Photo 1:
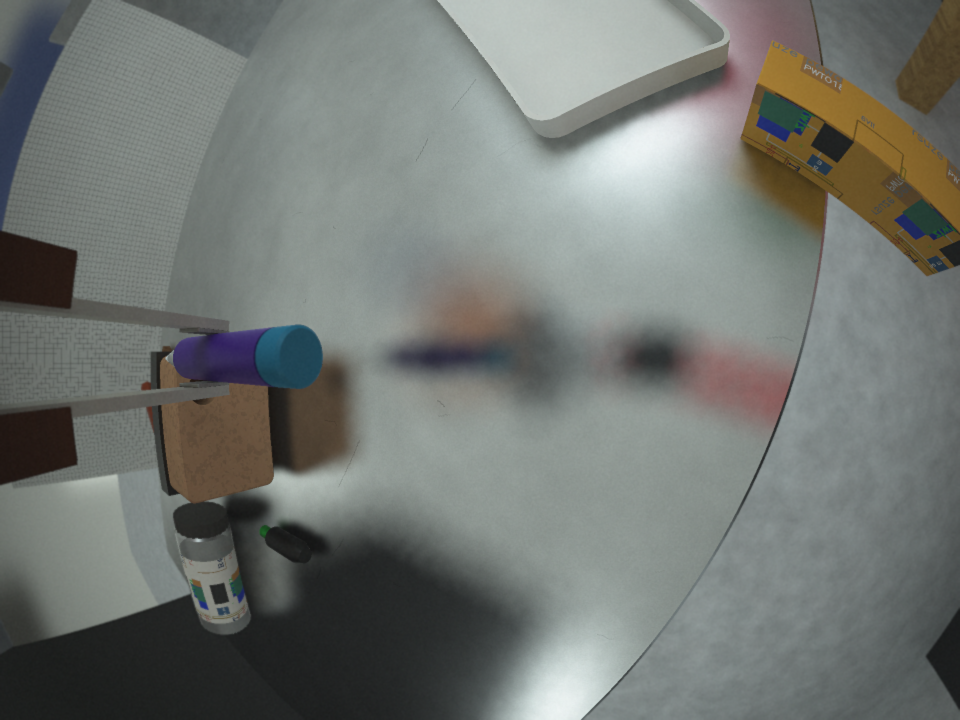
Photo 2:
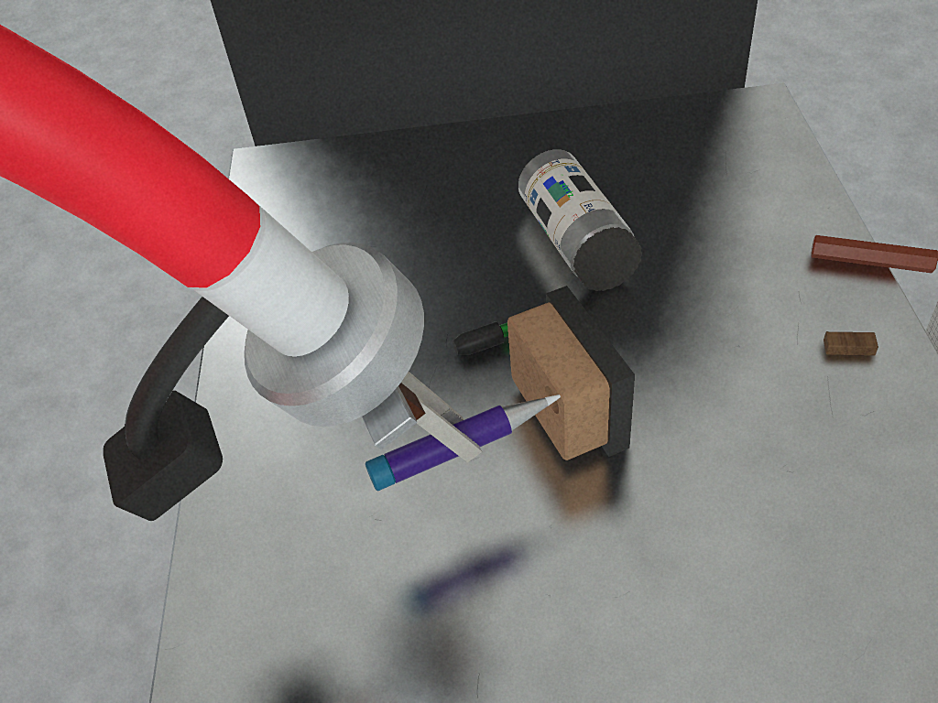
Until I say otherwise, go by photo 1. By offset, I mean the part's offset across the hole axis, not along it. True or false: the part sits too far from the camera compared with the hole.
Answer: False
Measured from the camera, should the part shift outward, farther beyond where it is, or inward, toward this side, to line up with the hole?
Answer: Outward
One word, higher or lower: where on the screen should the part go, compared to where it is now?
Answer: lower
